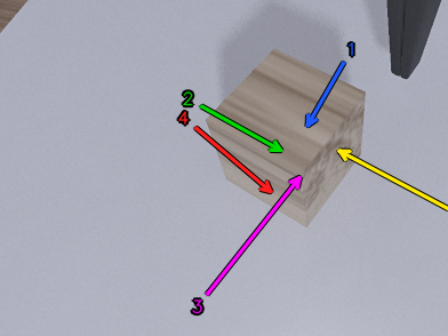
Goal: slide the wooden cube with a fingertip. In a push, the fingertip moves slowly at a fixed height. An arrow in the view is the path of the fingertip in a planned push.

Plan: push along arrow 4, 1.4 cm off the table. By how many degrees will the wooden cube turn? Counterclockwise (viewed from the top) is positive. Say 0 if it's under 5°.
46
